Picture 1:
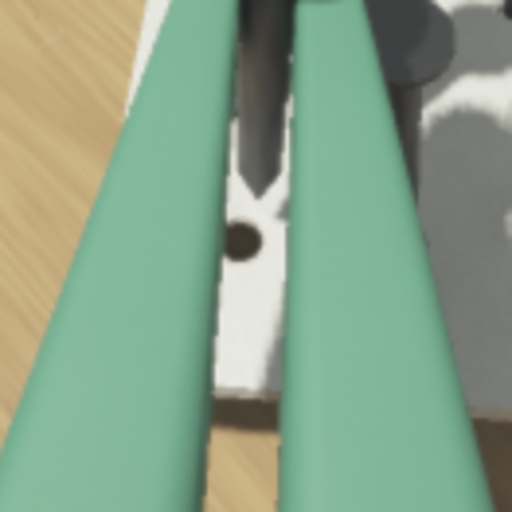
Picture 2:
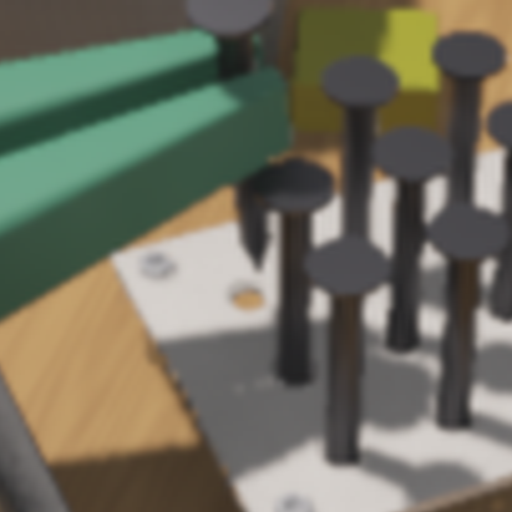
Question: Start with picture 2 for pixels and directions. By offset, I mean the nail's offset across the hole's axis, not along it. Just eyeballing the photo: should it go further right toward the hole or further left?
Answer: It should go further left.
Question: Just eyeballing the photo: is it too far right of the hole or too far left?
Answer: It's too far right.
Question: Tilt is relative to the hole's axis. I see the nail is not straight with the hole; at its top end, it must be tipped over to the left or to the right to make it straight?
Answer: It must be tipped to the right.
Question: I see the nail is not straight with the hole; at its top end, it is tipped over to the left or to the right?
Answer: It is tipped to the left.
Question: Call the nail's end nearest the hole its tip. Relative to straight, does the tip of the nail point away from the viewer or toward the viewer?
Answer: away
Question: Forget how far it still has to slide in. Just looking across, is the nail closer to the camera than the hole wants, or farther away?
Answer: closer
